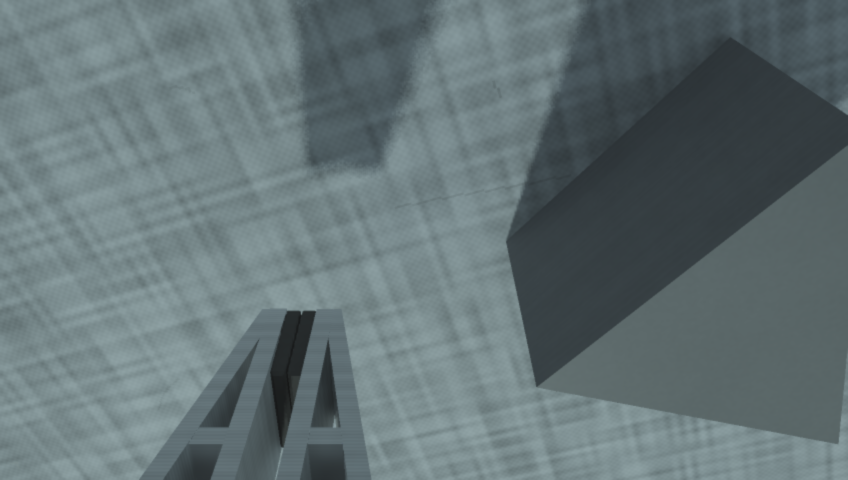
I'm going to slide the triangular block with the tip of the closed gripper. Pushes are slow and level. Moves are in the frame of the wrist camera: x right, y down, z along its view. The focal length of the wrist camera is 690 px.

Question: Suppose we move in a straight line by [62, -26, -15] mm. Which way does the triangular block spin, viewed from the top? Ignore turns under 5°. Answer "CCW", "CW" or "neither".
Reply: CW

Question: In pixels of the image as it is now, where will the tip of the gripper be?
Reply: [751, 169]
